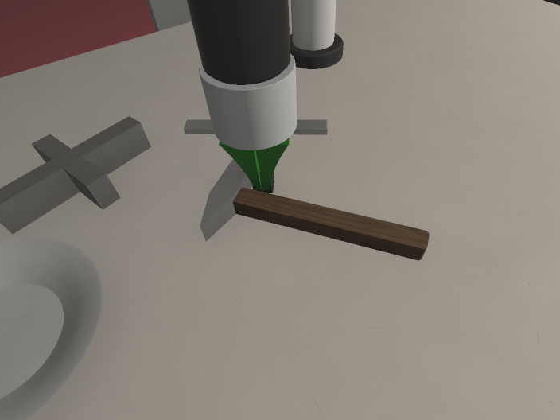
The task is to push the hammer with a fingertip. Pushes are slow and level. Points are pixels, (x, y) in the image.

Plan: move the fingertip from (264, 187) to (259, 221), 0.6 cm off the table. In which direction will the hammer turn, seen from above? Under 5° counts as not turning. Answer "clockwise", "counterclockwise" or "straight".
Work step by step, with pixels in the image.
In the image, it goes mostly down.
The center of mass is at (239, 196). Projected to the push's height, it's at (240, 200).
The push's line passes right of the center of mass.
Pushing down, right of the center of mass, turns it clockwise.
Answer: clockwise
